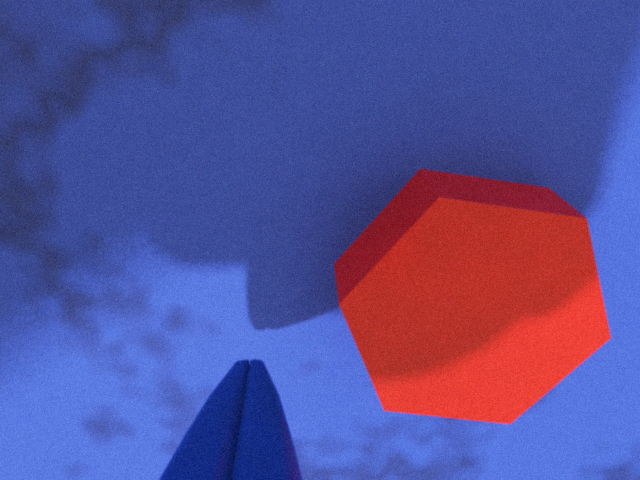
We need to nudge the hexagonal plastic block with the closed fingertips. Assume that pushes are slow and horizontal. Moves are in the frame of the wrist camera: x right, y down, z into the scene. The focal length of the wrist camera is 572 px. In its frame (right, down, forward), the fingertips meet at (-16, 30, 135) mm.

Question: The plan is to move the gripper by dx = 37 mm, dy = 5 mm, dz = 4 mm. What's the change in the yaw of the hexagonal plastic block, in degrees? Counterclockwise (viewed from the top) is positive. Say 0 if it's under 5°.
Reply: 17

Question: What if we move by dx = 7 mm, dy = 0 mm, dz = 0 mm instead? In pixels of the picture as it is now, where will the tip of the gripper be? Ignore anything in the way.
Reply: (280, 367)

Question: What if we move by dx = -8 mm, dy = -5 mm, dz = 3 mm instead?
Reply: (220, 344)

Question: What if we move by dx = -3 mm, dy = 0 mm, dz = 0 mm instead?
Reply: (238, 367)

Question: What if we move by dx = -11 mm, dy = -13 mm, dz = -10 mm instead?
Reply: (193, 318)
